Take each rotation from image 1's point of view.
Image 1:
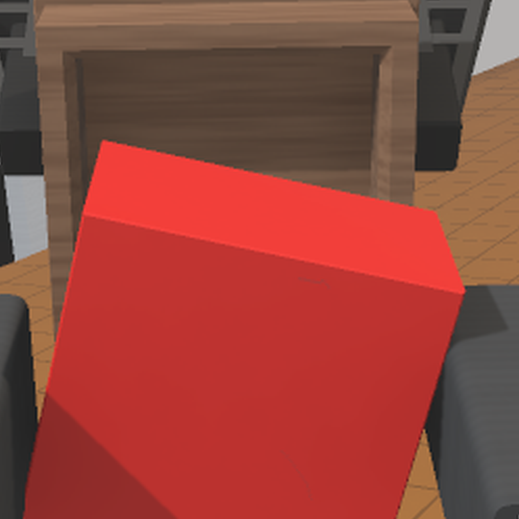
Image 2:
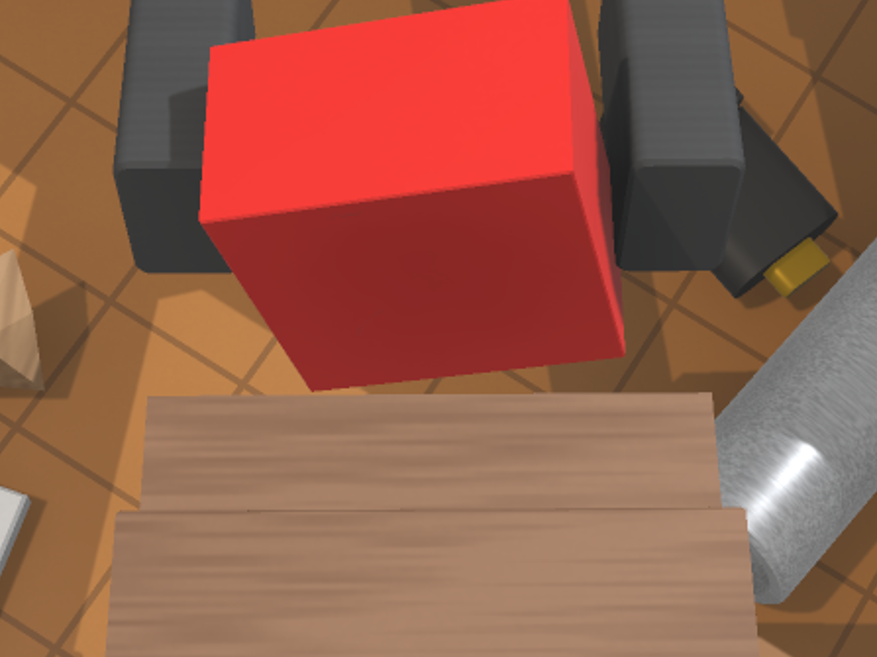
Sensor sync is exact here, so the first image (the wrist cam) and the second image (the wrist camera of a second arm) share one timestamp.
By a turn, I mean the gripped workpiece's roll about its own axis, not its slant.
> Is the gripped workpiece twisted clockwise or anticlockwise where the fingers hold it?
clockwise

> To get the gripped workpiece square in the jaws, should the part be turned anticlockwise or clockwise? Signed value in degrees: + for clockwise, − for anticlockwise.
-14
